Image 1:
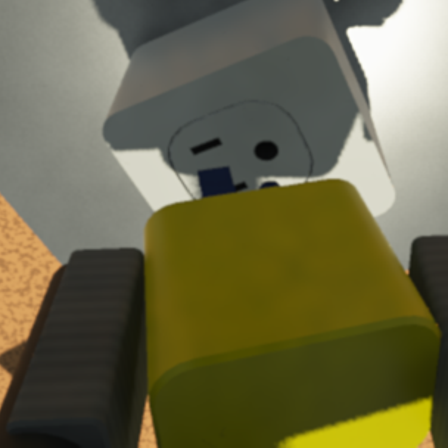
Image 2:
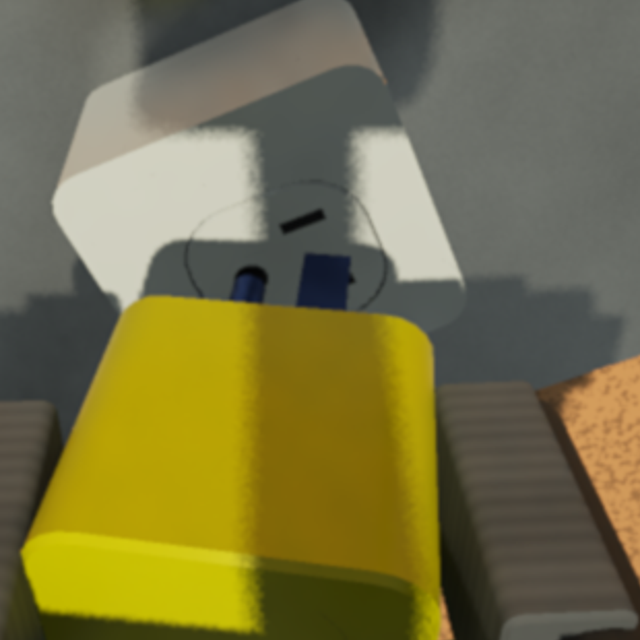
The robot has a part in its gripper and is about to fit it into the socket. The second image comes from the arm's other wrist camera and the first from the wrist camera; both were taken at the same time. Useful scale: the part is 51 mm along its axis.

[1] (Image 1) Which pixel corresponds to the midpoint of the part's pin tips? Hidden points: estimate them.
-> (240, 193)

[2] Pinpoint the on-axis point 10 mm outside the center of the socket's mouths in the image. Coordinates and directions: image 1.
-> (239, 189)

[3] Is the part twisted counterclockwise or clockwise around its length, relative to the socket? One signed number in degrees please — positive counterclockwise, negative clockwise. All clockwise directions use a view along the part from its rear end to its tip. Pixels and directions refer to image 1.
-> -22

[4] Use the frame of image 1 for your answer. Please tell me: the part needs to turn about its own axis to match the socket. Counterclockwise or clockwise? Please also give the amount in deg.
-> 22 deg counterclockwise

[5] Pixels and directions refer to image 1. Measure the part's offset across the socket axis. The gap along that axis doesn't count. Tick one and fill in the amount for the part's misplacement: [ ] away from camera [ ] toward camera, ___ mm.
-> Away from camera, 1.9 mm

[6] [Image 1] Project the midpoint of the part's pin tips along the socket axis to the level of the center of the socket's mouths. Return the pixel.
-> (241, 167)

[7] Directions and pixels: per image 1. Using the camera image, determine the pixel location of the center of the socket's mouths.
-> (241, 160)

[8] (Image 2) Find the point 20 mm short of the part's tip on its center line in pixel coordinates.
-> (271, 395)

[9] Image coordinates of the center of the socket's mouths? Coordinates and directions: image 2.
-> (286, 265)

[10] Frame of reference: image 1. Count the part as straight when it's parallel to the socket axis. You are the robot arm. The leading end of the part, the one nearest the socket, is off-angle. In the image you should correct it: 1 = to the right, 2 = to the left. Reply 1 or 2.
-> 1

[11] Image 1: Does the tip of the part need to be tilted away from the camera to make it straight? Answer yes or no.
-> no

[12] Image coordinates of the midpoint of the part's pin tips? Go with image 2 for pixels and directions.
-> (290, 289)

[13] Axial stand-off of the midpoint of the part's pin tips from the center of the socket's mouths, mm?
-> 8.6 mm

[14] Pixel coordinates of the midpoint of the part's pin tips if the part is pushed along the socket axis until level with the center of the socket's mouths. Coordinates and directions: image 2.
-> (286, 255)

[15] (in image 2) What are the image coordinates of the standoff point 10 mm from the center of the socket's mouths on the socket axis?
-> (291, 306)

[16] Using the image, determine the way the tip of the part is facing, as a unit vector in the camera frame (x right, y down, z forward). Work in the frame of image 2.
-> [0.16, -0.55, 0.82]
